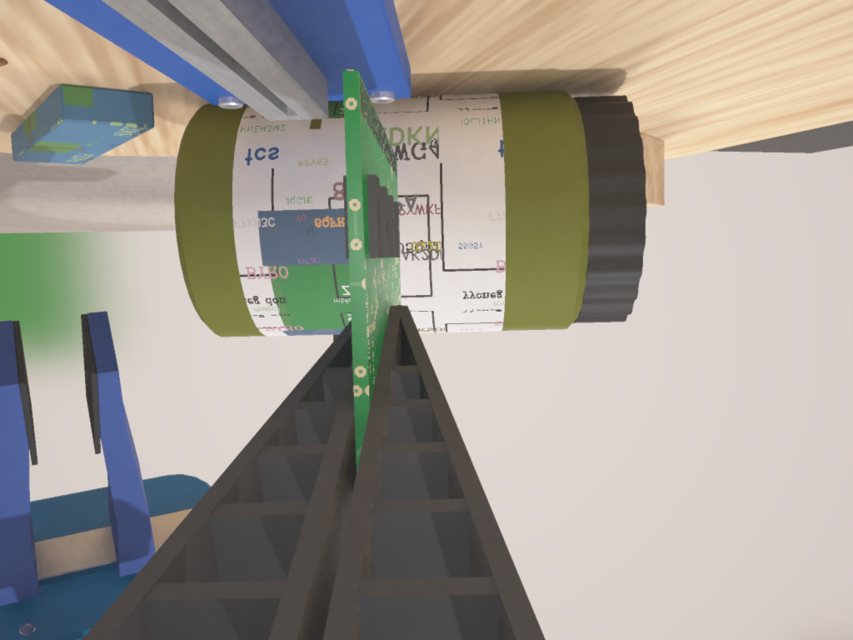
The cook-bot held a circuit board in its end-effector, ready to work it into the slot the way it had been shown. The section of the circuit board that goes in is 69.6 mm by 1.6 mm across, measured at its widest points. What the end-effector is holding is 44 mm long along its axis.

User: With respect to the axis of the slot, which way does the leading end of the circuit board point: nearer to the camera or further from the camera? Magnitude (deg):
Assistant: 0°
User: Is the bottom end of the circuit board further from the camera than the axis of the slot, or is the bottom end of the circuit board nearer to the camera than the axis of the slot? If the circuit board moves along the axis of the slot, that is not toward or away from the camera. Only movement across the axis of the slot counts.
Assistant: Further
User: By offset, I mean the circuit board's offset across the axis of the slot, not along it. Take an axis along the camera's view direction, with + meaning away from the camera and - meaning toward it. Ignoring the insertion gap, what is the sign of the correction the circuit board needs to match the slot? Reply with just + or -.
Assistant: -
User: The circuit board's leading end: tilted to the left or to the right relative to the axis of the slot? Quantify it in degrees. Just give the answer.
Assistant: 0°
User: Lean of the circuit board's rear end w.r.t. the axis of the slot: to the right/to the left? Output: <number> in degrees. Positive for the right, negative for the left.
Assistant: 0
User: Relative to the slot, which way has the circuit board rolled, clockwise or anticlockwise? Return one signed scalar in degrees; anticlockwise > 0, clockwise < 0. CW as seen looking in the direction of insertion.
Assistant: -1
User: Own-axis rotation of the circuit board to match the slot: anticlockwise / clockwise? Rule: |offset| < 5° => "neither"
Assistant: neither
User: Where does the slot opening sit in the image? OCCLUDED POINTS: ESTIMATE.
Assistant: [235, 67]
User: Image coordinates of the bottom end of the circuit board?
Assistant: [378, 127]
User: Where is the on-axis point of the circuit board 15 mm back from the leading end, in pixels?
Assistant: [381, 230]
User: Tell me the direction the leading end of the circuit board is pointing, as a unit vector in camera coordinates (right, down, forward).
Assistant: [-0.03, -1.00, -0.08]
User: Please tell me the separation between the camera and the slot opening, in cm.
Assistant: 10.9 cm
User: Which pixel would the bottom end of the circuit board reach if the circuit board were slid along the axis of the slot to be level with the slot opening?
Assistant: [376, 82]
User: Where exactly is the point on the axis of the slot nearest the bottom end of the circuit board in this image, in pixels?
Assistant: [237, 116]
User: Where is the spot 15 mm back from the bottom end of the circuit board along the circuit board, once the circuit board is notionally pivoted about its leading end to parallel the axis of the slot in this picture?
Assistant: [381, 230]
